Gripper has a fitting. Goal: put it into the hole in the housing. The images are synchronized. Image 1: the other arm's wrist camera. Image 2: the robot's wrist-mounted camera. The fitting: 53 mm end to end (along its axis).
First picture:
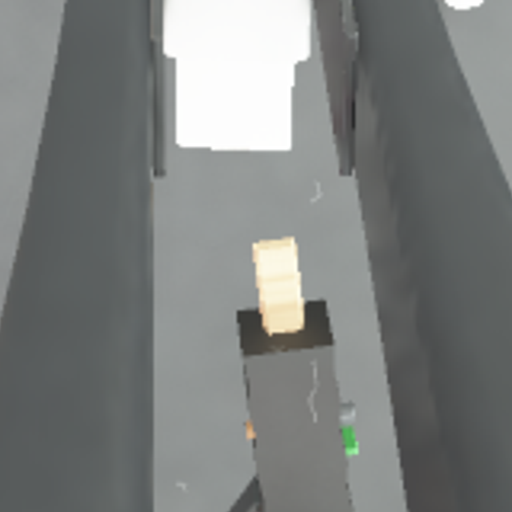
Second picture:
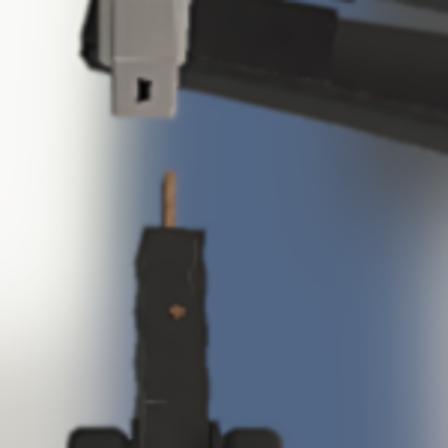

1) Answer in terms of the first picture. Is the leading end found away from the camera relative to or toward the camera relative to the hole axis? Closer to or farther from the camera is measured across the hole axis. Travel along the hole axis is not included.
Toward
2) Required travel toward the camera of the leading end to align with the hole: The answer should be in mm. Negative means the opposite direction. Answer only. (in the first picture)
-2.9
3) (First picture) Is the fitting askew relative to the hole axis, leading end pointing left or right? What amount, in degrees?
Left, 7 degrees
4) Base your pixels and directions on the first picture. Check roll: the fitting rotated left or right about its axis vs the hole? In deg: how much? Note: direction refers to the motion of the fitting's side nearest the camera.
Right, 6 degrees
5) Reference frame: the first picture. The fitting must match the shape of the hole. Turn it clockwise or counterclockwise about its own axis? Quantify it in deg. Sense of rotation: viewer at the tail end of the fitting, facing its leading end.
Counterclockwise, 6 degrees
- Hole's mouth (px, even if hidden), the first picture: [235, 129]
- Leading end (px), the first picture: [274, 244]
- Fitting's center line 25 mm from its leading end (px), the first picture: [301, 471]
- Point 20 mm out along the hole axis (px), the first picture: [232, 314]
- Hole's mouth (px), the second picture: [144, 90]
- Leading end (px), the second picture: [168, 178]
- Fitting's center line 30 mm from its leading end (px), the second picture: [171, 420]
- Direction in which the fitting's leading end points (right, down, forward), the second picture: [0.02, -0.84, 0.54]
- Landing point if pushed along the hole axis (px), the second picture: [166, 112]
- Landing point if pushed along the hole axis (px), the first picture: [276, 147]
